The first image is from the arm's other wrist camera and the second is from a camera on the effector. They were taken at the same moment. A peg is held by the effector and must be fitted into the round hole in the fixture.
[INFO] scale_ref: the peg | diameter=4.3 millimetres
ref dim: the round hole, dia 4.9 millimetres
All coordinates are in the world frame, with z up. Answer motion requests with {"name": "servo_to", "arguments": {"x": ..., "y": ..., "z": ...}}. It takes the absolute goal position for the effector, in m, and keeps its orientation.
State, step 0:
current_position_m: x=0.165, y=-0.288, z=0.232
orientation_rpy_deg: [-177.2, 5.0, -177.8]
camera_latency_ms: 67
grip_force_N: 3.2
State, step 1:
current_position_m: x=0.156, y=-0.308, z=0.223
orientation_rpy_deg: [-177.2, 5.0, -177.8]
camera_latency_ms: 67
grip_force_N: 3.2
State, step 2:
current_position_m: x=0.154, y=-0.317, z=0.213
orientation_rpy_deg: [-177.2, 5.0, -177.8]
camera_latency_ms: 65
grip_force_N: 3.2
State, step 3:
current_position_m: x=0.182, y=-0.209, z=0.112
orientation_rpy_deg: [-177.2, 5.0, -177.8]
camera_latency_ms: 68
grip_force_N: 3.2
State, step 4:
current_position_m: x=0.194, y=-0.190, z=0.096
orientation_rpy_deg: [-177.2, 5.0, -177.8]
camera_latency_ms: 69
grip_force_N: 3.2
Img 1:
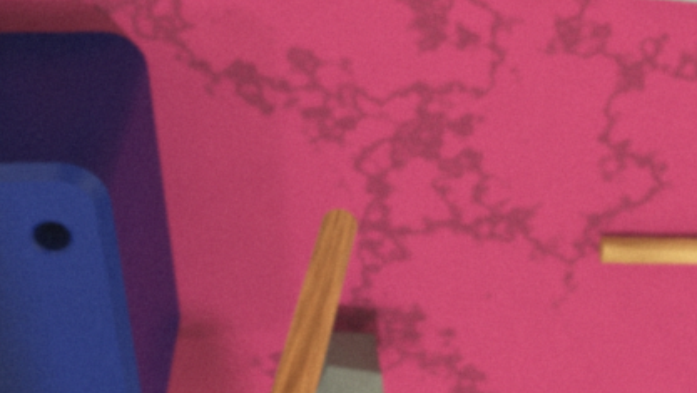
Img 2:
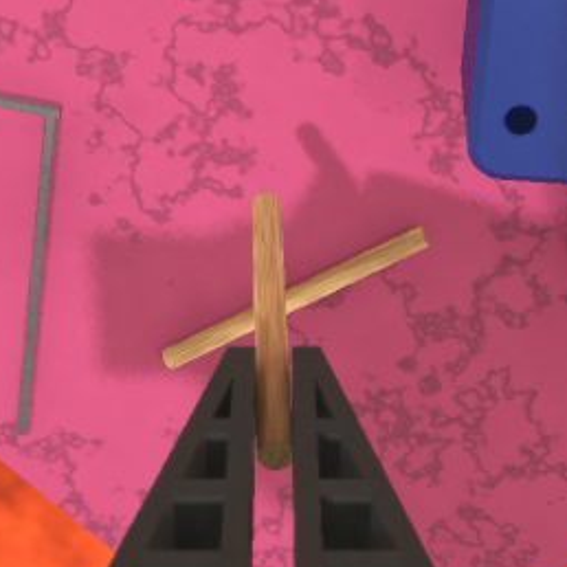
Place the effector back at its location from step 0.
{"name": "servo_to", "arguments": {"x": 0.165, "y": -0.288, "z": 0.232}}
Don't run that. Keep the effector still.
{"name": "servo_to", "arguments": {"x": 0.194, "y": -0.190, "z": 0.096}}
